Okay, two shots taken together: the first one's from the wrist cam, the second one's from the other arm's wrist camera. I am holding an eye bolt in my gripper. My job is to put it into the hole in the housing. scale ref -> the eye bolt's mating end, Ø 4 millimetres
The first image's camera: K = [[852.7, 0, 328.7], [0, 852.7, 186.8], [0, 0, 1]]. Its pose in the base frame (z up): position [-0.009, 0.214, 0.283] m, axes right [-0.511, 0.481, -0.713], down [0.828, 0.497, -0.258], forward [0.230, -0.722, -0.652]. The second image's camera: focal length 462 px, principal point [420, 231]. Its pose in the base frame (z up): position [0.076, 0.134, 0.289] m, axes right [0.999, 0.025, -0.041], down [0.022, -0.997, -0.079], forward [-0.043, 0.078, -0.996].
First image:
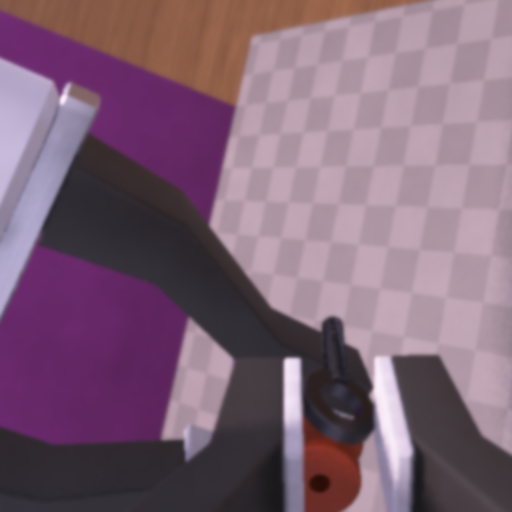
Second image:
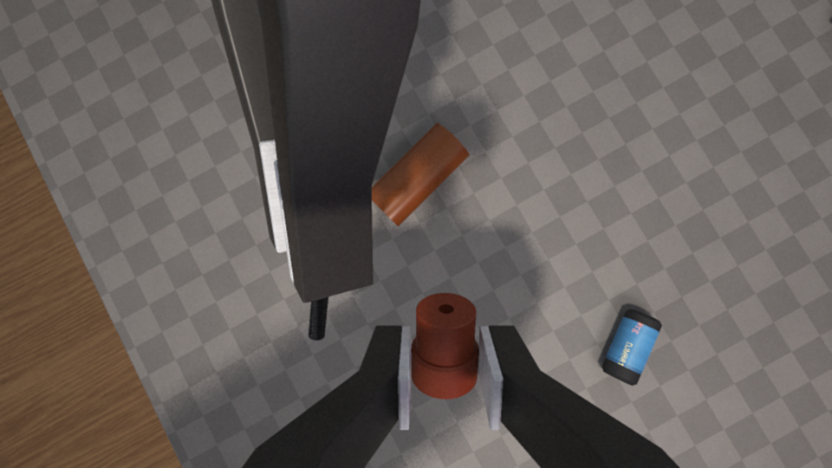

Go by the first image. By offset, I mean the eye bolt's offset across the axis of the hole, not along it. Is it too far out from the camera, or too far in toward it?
Too far in toward the camera, 34.7 mm.

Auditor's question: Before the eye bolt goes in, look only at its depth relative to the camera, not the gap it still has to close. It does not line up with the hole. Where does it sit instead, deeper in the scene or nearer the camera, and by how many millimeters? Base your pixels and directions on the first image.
Nearer the camera, 34.7 mm

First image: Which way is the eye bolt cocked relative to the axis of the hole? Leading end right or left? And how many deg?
right, 1°

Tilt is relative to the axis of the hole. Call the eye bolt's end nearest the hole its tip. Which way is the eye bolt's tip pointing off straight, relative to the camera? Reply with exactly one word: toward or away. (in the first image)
toward

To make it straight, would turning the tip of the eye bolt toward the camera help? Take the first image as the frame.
No

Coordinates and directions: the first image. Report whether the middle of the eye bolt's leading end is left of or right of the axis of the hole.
right

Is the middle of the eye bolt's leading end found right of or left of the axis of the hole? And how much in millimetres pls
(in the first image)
right, 4.6 mm
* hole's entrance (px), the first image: [319, 483]
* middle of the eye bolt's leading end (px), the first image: [332, 324]
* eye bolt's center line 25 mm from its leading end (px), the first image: [339, 423]
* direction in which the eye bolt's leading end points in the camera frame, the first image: [-0.04, -0.46, 0.89]
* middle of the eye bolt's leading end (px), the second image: [316, 336]
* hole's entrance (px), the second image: [446, 308]
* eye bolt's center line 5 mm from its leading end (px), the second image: [318, 318]
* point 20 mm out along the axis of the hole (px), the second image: [448, 243]
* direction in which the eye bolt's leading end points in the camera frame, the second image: [-0.16, 0.92, 0.37]
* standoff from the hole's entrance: 2.5 mm
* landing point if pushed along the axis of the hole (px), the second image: [317, 344]
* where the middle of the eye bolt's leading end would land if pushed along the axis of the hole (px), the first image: [331, 318]
